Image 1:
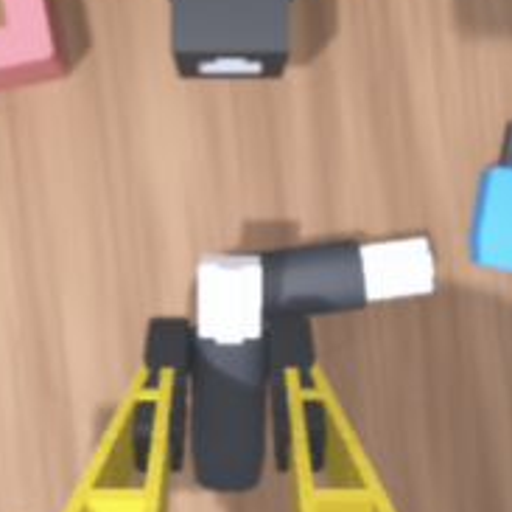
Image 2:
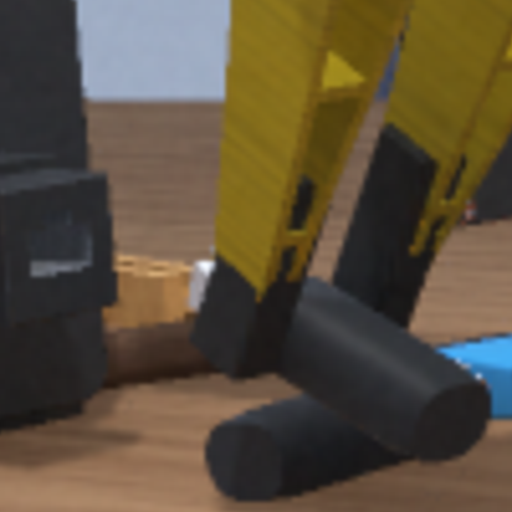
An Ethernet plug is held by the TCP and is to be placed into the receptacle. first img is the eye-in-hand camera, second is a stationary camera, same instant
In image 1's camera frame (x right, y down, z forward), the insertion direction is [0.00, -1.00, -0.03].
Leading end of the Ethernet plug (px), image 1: (230, 260)
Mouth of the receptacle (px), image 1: (230, 66)
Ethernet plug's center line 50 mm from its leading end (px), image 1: (227, 474)
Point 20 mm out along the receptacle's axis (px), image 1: (230, 172)
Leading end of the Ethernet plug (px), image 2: (220, 277)
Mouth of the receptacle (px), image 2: (60, 249)
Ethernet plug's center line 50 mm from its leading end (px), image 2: (451, 422)
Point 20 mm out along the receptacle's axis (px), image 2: (144, 255)
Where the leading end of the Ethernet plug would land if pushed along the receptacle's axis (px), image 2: (62, 264)
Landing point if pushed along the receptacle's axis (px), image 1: (230, 69)
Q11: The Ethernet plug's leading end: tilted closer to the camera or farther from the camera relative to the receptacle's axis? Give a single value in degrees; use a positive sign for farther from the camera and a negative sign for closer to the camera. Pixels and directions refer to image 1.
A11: -20
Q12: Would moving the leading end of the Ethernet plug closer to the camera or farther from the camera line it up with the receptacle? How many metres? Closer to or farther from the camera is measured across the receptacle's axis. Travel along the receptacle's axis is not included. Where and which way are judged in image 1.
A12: Closer, 0.0024 m
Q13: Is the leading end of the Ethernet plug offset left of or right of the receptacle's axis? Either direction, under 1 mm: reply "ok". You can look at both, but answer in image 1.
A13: ok
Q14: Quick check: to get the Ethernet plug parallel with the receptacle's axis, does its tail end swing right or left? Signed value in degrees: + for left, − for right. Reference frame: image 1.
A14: -1
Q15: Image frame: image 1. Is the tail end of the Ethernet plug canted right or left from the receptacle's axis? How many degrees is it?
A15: Left, 1°
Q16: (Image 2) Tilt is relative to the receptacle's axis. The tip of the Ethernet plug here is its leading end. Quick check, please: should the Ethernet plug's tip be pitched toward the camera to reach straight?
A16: No
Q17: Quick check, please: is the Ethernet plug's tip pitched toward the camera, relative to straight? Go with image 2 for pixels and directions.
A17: Yes
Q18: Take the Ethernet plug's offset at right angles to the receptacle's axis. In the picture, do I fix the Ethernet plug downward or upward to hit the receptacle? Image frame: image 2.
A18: Fix it upward in the picture.
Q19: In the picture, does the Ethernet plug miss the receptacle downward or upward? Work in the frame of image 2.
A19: It misses downward in the picture.
